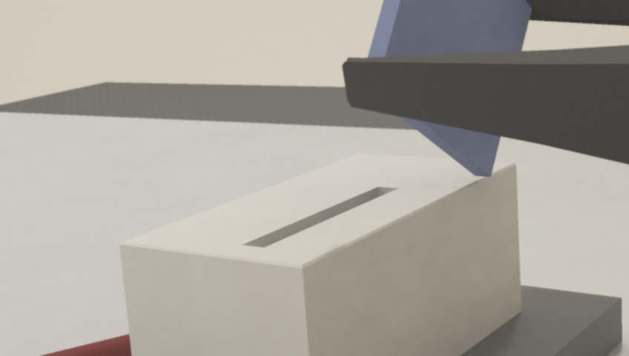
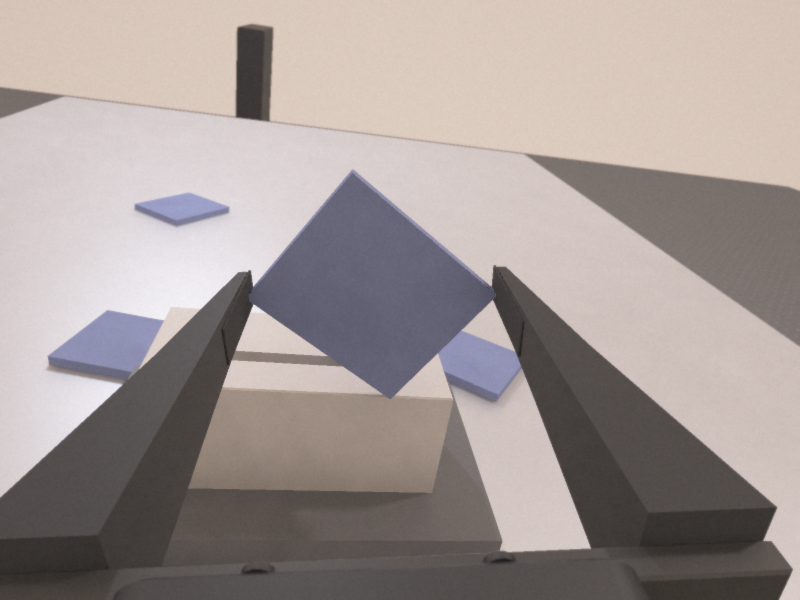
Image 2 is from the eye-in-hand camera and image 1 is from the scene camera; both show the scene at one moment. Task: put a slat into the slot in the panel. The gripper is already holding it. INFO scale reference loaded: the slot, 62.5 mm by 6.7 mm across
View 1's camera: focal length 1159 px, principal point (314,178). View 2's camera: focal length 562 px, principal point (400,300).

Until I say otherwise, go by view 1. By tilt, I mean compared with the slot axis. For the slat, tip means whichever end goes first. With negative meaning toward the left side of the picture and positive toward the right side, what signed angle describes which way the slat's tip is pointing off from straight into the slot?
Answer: -18°
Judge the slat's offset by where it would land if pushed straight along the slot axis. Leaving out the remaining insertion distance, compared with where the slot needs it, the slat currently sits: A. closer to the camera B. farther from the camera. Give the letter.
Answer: B
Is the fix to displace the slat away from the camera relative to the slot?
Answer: No
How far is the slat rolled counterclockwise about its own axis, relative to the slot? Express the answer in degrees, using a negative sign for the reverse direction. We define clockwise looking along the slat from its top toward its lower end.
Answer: -4
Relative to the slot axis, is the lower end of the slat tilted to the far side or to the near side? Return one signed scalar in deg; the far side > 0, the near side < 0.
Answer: -29
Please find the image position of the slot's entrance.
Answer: (326,214)
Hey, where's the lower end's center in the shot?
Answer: (429,134)
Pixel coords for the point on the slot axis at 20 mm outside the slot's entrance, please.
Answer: (320,138)
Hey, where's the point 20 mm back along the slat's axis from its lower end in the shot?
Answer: (447,64)
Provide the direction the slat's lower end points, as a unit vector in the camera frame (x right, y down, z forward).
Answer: [-0.26, 0.93, -0.25]
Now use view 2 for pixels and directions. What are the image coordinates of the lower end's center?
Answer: (322,348)
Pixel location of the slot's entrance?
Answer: (261,357)
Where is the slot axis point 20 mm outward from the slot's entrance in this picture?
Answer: (263,310)
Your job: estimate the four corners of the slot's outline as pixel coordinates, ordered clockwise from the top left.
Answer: (175,347), (343,357), (344,366), (171,356)
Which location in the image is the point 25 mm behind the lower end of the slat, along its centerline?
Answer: (370,296)
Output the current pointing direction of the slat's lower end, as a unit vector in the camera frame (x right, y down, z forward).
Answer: [-0.66, 0.69, 0.29]
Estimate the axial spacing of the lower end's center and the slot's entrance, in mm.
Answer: 18 mm
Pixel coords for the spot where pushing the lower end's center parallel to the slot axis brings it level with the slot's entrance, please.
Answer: (317,391)
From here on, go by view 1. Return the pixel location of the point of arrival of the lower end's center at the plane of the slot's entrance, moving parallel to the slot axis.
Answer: (433,200)
